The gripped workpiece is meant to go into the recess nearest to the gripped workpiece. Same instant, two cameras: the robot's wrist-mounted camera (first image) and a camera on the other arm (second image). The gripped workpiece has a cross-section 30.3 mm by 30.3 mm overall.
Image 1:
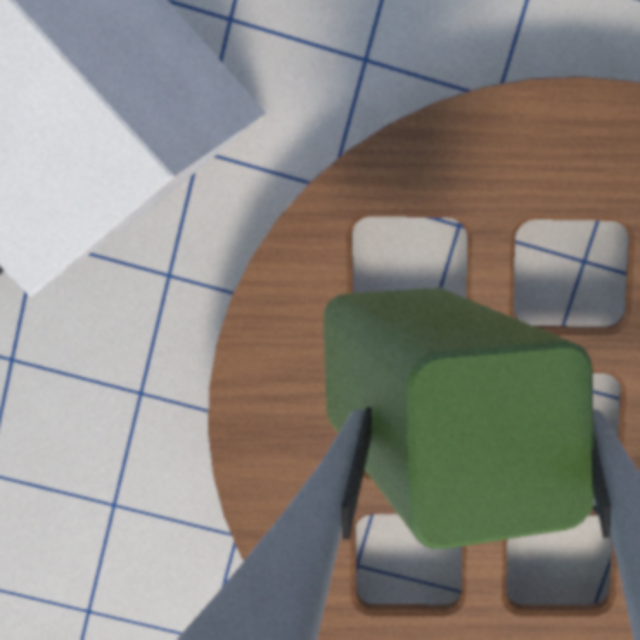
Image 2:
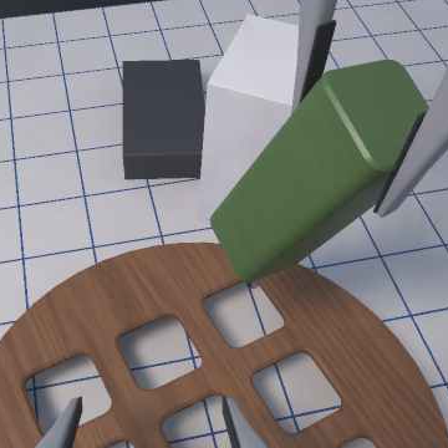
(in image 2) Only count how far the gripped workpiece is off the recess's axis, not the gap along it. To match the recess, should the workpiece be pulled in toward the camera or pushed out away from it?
Pushed out
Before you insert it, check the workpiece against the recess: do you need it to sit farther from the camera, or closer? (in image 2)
Farther
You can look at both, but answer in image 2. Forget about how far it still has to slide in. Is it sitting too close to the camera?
Yes
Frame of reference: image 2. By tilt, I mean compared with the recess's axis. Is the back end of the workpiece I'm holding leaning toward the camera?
Yes.
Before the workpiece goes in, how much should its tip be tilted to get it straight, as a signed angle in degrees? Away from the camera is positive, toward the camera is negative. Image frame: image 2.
-6°
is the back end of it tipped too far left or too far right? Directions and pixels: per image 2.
right
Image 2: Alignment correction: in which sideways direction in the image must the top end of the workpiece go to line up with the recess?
Left
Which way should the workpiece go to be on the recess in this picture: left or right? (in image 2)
right
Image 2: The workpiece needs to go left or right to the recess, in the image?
Right
